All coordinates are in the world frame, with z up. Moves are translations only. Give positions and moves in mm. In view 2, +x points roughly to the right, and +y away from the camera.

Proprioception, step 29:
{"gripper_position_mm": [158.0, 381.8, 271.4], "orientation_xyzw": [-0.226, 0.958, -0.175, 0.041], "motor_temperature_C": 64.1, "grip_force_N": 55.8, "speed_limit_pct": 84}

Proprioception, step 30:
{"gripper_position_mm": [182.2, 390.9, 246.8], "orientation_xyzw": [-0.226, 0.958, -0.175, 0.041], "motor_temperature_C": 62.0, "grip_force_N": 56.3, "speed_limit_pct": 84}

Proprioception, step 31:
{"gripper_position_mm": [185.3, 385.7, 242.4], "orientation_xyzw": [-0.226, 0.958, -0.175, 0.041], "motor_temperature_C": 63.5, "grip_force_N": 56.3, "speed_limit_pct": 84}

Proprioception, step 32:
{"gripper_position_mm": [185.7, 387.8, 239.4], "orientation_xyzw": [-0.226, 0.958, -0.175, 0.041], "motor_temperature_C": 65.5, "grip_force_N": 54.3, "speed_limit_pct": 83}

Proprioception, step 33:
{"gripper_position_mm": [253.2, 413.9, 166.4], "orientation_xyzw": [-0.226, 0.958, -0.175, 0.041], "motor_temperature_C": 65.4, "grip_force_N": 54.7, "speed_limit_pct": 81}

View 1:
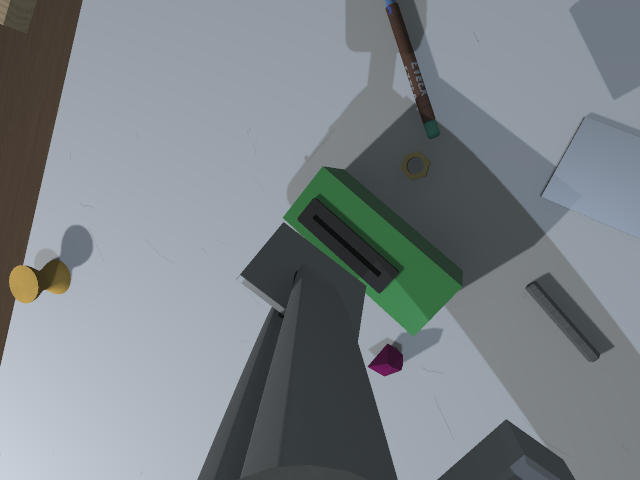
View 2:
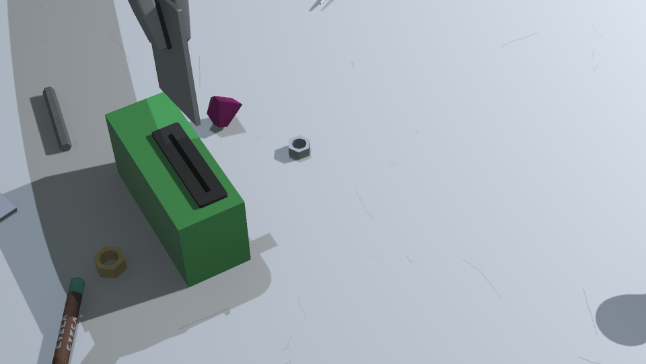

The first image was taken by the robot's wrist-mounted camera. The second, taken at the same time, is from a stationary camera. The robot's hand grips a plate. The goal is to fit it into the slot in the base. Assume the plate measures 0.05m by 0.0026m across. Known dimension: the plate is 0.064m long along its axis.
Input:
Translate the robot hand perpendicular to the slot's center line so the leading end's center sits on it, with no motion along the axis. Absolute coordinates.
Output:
[253.2, 414.1, 166.4]

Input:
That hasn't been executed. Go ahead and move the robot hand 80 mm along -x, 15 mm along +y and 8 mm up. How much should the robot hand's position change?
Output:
[-80.0, 15.0, 8.0]

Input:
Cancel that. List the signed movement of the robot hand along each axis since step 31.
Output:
[67.9, 28.2, -76.0]
